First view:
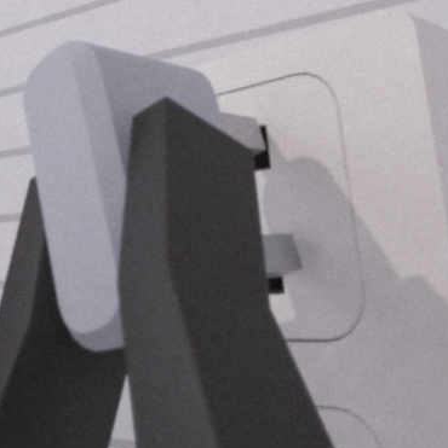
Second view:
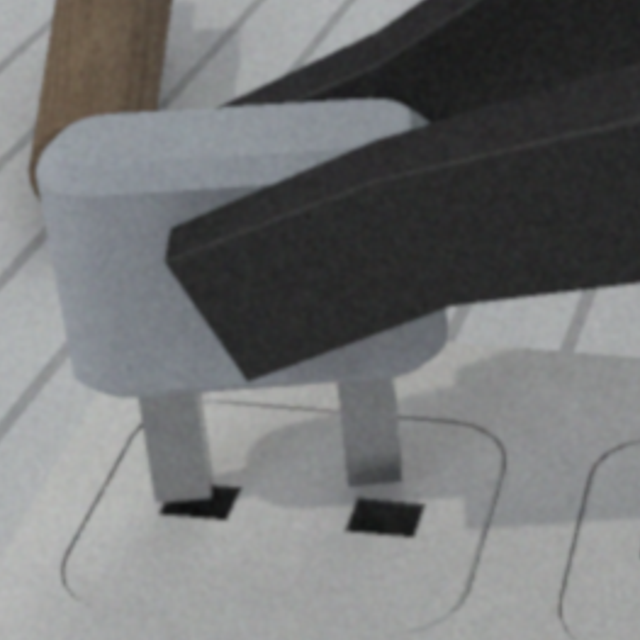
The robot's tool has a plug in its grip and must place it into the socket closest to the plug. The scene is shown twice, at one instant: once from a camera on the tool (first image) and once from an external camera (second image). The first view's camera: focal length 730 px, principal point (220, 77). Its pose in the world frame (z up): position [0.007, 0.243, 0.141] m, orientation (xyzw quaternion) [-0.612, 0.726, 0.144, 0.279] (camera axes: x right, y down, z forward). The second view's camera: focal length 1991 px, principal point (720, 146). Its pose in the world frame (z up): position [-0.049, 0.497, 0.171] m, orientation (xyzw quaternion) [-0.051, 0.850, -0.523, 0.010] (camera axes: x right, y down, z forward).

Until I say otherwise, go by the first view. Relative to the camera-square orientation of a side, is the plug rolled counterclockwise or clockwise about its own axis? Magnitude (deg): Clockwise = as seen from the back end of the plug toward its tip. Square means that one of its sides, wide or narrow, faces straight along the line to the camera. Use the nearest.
Counterclockwise, 23°
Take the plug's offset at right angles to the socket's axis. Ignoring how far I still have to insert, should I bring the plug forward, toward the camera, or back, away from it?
I should bring it back.
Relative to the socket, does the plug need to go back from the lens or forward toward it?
Back from the lens, 3 mm.
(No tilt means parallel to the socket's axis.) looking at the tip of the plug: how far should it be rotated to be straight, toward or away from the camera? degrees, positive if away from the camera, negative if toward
-2°
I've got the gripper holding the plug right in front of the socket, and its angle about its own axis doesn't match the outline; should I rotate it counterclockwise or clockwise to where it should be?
Rotate it 14° clockwise.
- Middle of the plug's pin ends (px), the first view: (271, 194)
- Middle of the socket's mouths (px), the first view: (262, 208)
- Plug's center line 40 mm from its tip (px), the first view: (108, 187)
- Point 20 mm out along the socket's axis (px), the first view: (188, 211)
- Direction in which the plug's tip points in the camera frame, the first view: [0.61, 0.15, 0.78]
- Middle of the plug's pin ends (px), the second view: (280, 484)
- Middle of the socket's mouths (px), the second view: (292, 509)
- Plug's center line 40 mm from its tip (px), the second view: (243, 190)
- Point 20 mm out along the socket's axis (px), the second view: (277, 372)
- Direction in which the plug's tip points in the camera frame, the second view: [-0.01, 0.88, 0.48]
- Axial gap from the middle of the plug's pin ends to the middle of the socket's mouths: 1 mm
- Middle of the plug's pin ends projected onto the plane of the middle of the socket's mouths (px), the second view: (281, 490)
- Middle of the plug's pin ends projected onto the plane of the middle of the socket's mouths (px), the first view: (274, 194)
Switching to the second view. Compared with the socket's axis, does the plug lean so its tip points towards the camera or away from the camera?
Towards
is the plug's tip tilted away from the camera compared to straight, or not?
no
